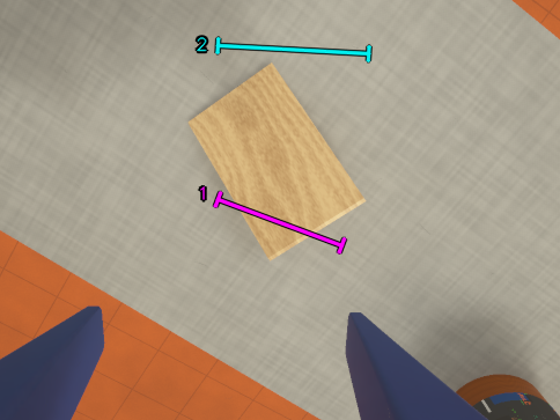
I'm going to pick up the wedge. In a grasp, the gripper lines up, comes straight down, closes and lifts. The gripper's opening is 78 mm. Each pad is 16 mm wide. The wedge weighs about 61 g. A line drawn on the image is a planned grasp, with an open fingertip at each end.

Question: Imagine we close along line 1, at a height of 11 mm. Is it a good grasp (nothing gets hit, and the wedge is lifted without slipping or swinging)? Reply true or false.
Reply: false
